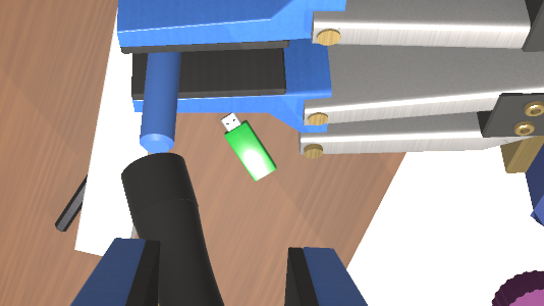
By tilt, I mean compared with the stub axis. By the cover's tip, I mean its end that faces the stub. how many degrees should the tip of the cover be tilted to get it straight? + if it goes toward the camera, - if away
-1.7°
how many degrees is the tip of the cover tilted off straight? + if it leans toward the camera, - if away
+1.7°
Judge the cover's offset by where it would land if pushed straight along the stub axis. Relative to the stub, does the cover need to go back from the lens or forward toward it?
Back from the lens, 19.1 mm.
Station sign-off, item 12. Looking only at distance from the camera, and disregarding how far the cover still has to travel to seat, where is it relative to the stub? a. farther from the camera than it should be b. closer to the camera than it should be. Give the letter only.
b
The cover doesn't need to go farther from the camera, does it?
Yes, it does.
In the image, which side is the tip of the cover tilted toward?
Left
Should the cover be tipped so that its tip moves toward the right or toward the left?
Its tip should move toward the right.
